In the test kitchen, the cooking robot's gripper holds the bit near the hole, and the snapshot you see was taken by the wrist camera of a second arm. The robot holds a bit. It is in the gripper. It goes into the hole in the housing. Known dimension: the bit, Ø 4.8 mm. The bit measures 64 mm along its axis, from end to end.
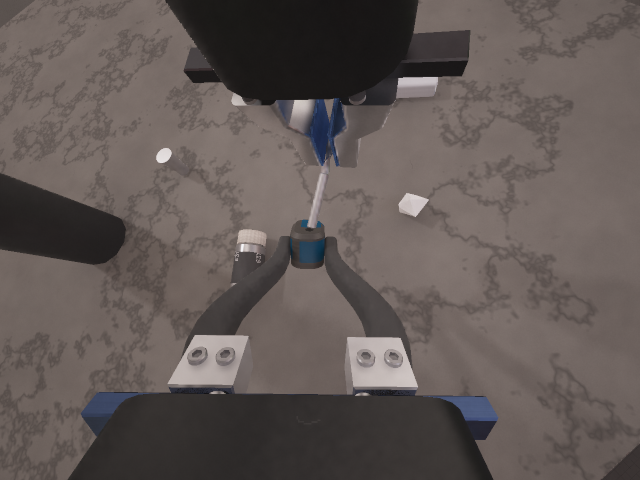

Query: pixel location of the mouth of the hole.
[309, 229]
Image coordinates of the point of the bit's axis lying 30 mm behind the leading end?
[325, 171]
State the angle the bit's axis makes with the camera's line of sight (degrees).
81.8°
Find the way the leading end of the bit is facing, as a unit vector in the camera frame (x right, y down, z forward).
[-0.24, 0.95, 0.18]
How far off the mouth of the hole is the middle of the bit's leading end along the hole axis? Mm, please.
3.6 mm
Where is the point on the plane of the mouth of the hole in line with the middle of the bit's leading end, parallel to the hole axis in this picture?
[311, 233]
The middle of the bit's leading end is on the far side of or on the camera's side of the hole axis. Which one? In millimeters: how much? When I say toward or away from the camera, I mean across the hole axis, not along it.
Camera's side, 6.3 mm
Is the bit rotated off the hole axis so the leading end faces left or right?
Left
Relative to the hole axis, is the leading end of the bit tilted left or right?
Left
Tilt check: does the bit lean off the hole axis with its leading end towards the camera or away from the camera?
Towards
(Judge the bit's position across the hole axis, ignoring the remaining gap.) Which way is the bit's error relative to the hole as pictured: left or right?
Right
